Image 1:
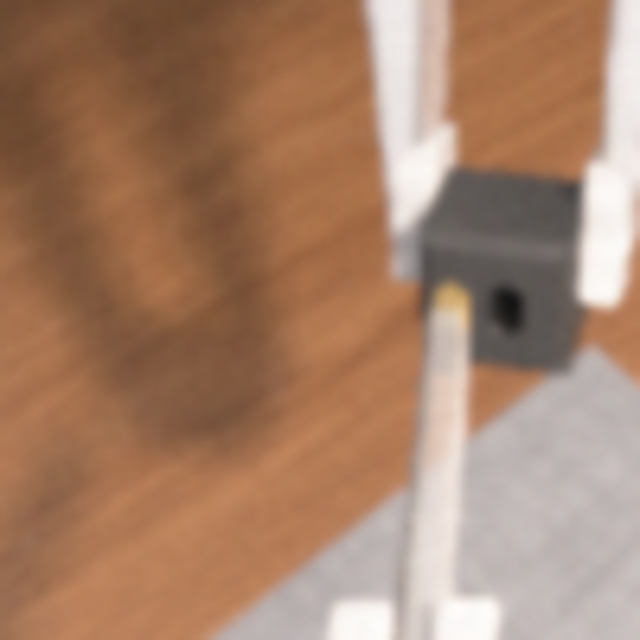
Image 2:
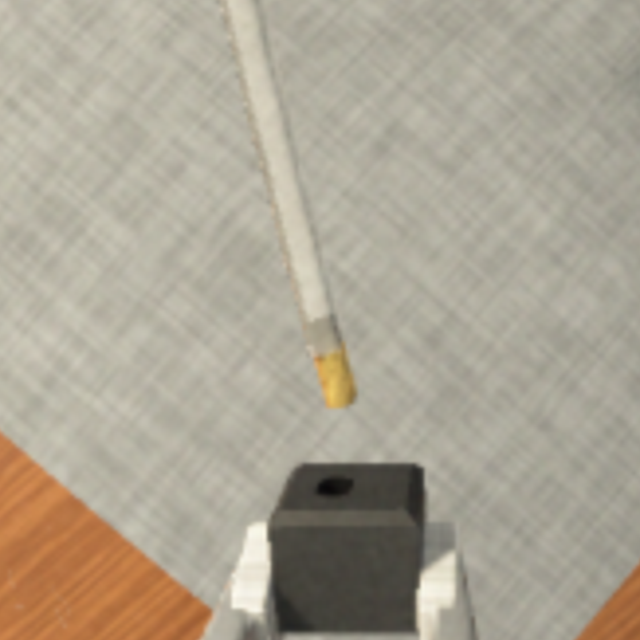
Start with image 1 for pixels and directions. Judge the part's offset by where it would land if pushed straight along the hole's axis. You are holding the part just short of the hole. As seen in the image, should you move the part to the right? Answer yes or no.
Yes

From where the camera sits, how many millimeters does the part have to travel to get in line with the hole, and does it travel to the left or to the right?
7.4 mm, to the right

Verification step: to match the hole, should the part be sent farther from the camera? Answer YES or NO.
YES

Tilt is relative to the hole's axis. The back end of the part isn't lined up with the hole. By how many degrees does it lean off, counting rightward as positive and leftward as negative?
+9°

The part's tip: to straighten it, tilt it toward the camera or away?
Toward, by 7°.

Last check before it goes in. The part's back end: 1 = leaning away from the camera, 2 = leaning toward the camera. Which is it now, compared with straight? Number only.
2
